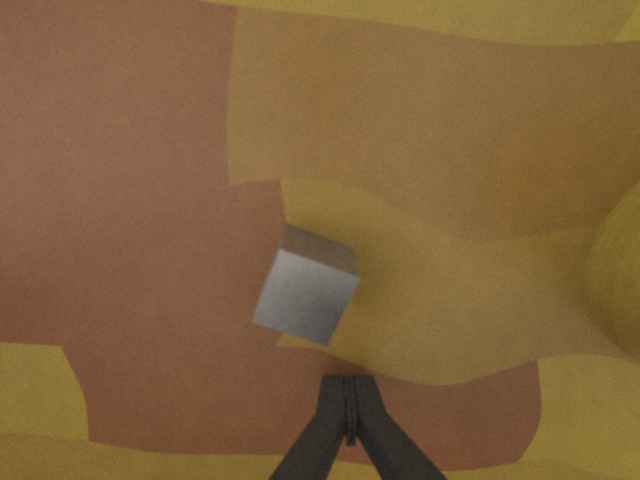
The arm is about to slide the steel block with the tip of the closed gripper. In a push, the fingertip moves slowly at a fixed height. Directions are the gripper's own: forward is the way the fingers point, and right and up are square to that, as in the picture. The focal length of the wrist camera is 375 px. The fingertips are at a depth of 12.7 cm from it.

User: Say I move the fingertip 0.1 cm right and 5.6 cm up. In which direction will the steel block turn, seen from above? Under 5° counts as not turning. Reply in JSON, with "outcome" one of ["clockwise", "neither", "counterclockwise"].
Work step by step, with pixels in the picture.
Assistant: The push goes from (347, 387) to (358, 232).
In the picture, it goes mostly up.
The center of mass is at (306, 282). Projected to the push's height, it's at (306, 274).
The push's line passes right of the center of mass.
Pushing up, right of the center of mass, turns it counterclockwise.
Answer: {"outcome": "counterclockwise"}

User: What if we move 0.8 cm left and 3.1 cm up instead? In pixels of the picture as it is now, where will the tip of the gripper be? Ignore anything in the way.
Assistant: (325, 307)
